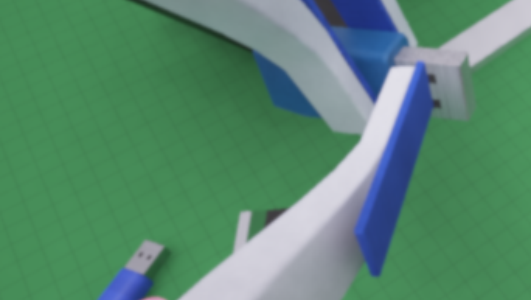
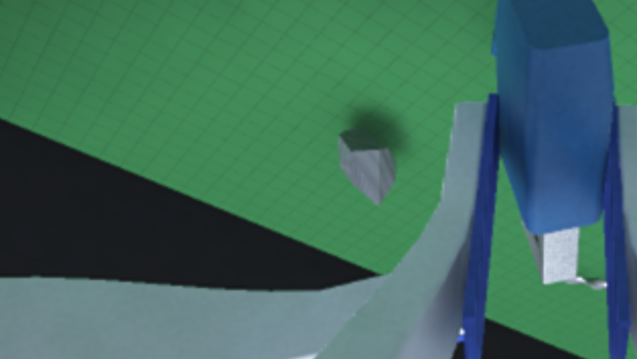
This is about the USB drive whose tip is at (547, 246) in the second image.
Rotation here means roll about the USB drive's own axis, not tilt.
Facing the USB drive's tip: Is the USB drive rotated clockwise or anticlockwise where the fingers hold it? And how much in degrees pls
17° clockwise
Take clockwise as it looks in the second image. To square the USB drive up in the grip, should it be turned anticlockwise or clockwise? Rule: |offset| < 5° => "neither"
clockwise
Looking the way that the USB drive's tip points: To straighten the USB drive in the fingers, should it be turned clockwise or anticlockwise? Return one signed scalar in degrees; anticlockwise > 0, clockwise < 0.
-17
